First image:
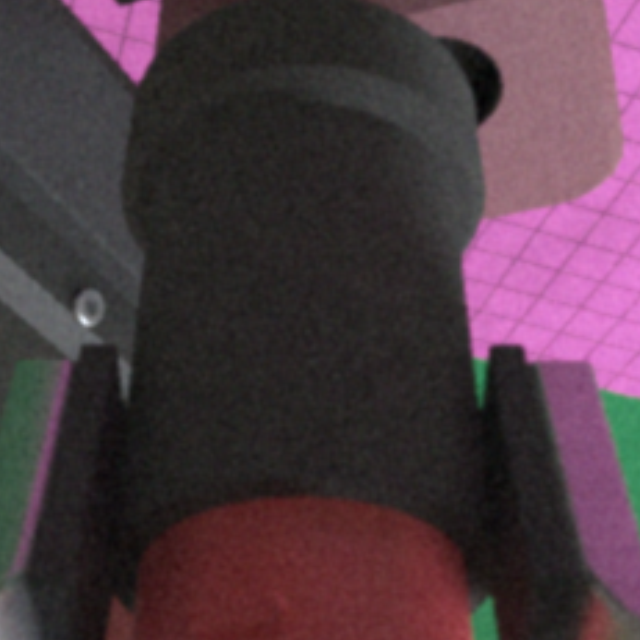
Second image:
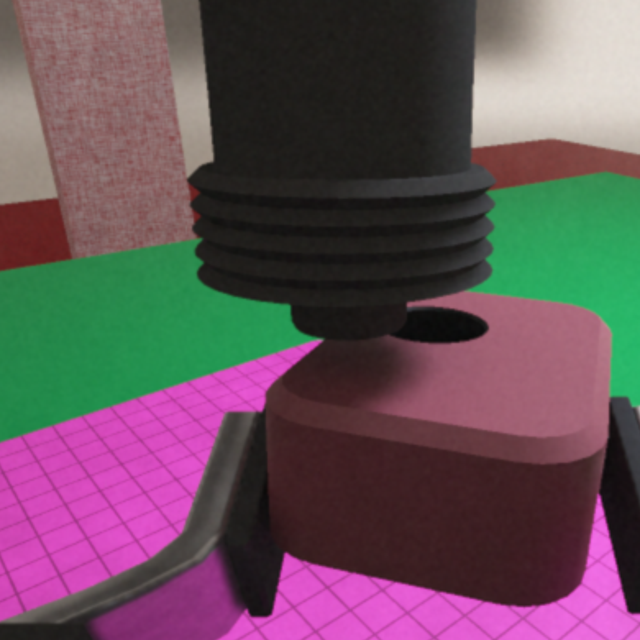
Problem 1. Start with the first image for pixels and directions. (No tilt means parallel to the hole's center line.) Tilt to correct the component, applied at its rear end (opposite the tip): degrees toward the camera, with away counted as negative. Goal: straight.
-2°

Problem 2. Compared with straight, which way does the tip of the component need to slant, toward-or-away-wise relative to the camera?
Toward the camera

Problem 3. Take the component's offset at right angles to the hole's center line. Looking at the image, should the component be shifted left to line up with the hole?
No

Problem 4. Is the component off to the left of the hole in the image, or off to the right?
It's off to the left.

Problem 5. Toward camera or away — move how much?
4 mm away from the camera.

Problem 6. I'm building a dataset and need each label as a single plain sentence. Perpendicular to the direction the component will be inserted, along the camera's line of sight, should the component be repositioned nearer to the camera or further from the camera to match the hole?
It should be repositioned further from the camera.
